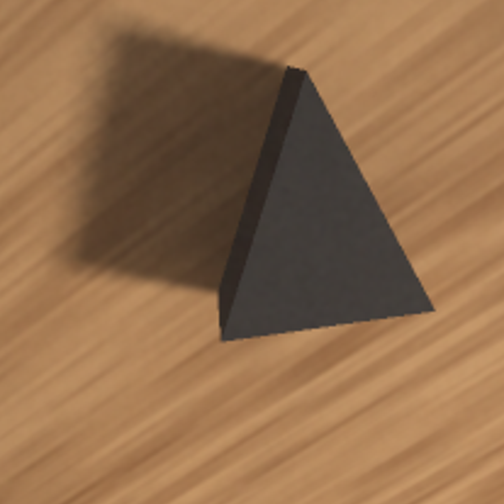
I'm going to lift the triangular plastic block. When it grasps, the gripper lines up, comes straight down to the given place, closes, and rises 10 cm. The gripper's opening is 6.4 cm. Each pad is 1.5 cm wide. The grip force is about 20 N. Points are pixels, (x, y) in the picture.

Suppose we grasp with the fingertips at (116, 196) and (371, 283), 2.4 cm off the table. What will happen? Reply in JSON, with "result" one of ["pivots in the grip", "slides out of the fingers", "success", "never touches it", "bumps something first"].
{"result": "bumps something first"}
